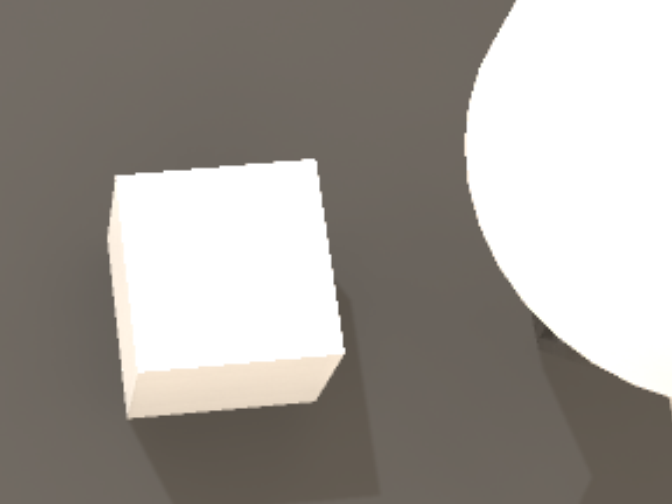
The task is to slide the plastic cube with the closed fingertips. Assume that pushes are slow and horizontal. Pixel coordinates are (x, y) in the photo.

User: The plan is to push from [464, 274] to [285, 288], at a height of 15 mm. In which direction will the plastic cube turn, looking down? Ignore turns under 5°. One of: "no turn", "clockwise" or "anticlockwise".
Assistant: no turn
